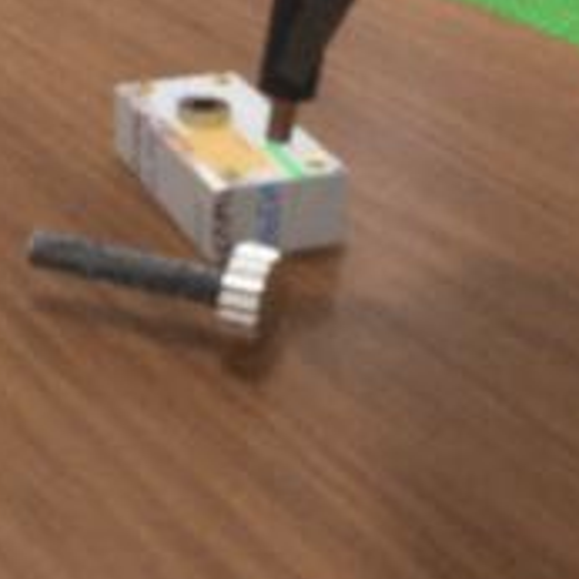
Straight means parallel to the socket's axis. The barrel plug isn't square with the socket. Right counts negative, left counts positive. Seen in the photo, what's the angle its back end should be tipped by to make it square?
7°
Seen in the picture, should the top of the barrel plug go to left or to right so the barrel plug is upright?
left
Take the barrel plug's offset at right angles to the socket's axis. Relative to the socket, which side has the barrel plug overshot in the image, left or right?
Right
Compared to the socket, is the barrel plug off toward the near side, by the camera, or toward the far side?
Toward the near side, 40.8 mm.
